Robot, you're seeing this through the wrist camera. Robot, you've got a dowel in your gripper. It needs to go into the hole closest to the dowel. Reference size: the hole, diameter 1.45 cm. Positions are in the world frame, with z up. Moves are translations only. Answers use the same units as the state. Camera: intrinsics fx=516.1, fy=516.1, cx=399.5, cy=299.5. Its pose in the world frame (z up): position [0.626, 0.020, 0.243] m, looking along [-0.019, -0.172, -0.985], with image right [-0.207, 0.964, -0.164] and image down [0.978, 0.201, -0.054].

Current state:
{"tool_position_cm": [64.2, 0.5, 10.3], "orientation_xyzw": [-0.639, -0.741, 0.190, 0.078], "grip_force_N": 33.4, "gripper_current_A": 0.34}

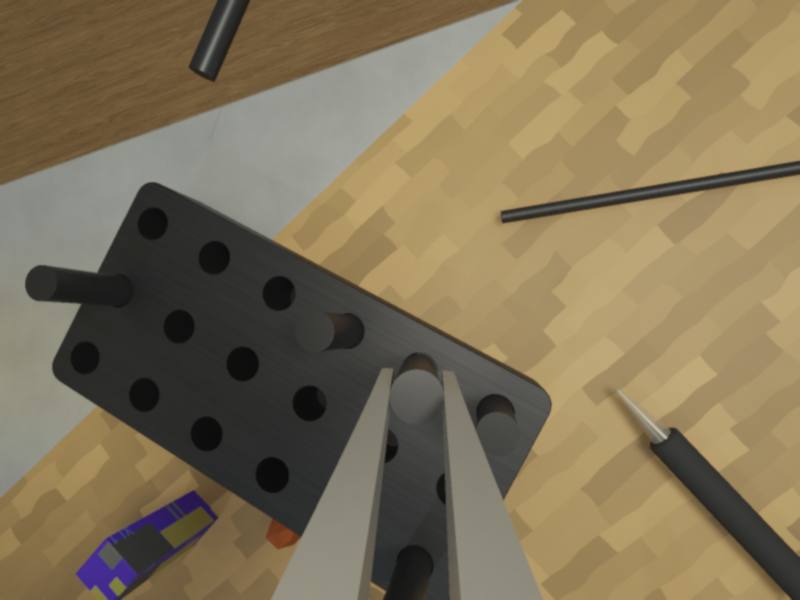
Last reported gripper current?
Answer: 0.34 A

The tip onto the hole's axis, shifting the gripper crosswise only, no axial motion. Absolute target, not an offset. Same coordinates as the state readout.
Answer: [64.2, 0.5, 10.3]
